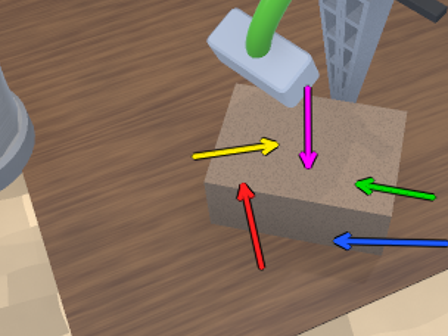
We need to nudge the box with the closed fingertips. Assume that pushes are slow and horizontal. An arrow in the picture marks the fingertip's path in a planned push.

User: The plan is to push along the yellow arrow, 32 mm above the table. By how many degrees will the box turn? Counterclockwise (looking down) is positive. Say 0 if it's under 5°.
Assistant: -15
